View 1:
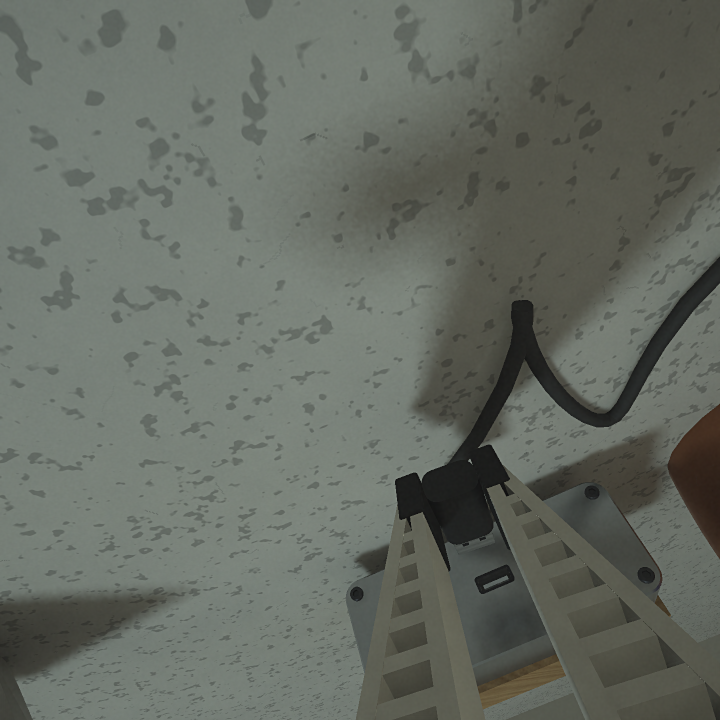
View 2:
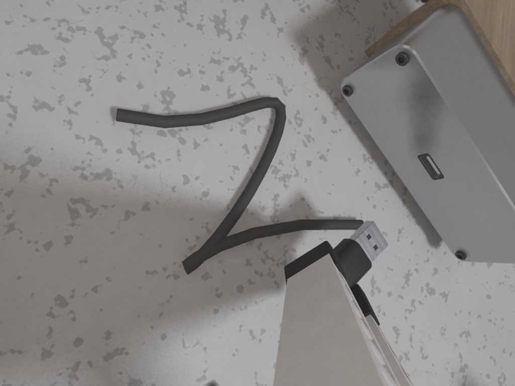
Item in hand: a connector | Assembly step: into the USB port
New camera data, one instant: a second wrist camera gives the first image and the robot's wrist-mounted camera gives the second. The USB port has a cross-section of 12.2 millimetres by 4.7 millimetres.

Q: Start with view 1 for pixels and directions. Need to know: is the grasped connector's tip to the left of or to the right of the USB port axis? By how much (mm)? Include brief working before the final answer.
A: Tip at [474, 542], USB port at [494, 579]
Gap along the axis ≈ 43.3 mm
Pushed straight in, it lands at [493, 581]
Its miss has a component of 1.5 px left
Scale that way ≈ 2.71 px/mm
Offset = 1.5 / 2.71 = 0.6 mm
Answer: 0.6 mm left

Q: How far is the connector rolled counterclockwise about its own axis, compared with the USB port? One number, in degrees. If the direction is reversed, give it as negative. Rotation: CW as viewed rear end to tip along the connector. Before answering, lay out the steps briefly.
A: Across its tip, its midline runs from [456, 548] to [493, 536]
Matched to the USB port, that would run from [456, 550] to [492, 534]
So it's rolled about 4° clockwise
Answer: -4

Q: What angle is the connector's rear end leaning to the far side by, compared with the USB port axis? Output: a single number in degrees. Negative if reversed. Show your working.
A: If it were straight, the connector would be seen about 20° from end-on
It's seen about 25° from end-on
Its rear end leans 25 - 20 = 5° to the far side, so its tip points to the near side
Answer: 5
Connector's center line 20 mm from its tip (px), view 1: [462, 513]
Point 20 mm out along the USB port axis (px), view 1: [486, 562]
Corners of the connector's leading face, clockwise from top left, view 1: [454, 542], [490, 529], [496, 542], [458, 555]
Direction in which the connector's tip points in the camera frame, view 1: [0.32, 0.64, 0.70]
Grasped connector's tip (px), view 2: [377, 232]
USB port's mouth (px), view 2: [430, 166]
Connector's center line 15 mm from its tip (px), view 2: [353, 257]
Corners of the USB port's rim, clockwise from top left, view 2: [419, 156], [427, 154], [442, 176], [433, 178]
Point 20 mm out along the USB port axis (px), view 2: [406, 194]
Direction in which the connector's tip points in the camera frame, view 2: [0.72, -0.60, 0.34]
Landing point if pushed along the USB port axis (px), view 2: [432, 167]
